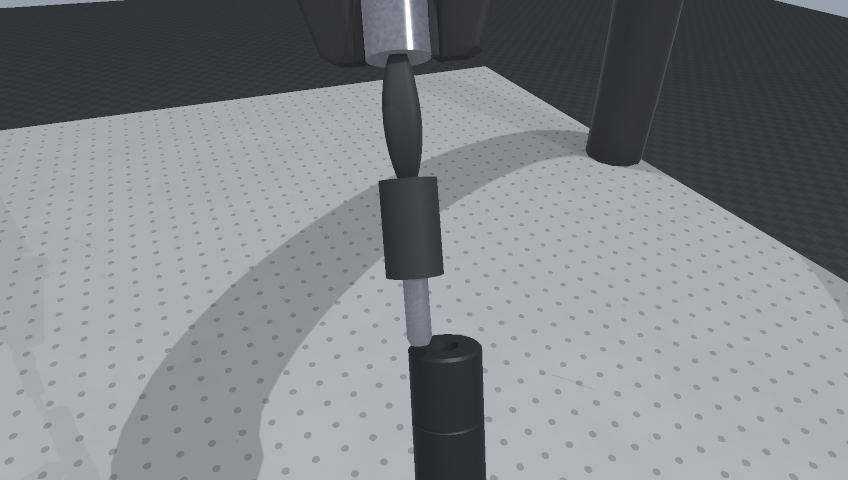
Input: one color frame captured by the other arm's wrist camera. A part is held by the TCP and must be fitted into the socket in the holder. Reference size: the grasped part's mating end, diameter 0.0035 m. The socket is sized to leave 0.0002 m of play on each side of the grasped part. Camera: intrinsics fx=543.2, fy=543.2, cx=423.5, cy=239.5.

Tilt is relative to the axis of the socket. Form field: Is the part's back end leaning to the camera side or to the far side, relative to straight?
The back end leans 6° to the far side.

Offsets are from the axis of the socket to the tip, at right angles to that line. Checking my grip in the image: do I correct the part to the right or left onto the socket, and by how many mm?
Right, 3.6 mm

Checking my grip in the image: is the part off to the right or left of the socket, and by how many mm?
Left, 3.6 mm

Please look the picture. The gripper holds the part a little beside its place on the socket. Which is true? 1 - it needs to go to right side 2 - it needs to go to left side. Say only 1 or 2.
1

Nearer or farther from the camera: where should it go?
farther
